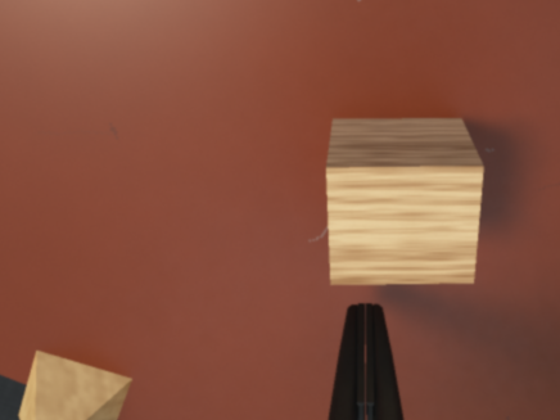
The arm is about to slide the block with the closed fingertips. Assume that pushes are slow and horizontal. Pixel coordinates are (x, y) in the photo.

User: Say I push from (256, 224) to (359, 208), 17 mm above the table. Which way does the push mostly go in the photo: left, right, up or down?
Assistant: right

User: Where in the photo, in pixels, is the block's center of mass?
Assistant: (399, 196)

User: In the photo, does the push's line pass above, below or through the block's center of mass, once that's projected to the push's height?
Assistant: Through it

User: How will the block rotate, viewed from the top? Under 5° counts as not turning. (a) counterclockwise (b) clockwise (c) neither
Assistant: c
